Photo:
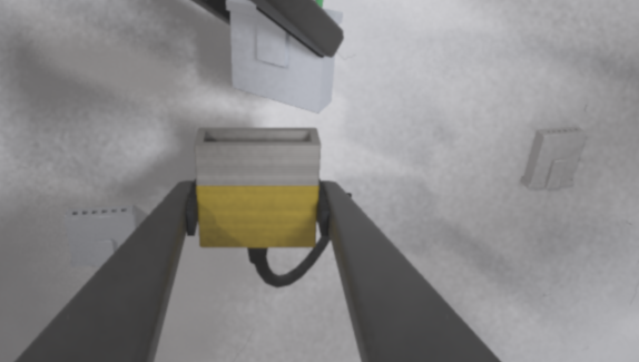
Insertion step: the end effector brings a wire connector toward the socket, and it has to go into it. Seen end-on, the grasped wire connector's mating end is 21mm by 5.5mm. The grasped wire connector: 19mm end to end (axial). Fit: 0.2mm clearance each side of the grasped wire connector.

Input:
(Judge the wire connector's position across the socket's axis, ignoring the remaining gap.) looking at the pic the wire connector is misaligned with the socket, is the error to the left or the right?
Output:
to the right

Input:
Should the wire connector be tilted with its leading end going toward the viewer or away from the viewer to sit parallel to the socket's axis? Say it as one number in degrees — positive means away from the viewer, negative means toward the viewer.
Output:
-8.8

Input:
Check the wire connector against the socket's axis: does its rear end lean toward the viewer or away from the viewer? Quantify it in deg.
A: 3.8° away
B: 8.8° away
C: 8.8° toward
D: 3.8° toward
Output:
C

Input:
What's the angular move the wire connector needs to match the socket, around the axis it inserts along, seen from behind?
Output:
32.9 degrees counterclockwise

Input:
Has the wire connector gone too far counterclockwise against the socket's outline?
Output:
No

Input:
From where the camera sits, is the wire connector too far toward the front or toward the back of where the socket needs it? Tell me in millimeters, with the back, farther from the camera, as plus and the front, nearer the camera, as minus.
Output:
+9 mm

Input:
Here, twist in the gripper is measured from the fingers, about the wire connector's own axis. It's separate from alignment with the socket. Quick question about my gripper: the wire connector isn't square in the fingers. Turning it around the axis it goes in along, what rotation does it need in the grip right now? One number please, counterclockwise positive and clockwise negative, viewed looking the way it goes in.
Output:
-27.1°

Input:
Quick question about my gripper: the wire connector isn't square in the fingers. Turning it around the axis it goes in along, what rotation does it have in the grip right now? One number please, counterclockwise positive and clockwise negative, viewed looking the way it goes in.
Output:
27.1°
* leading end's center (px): [280, 95]
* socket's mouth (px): [257, 136]
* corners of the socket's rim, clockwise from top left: [205, 130], [309, 130], [312, 142], [203, 142]
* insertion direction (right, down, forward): [0.00, 0.91, 0.42]
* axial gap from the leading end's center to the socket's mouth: 5 mm
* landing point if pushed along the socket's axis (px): [280, 120]
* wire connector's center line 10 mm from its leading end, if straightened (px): [281, 49]
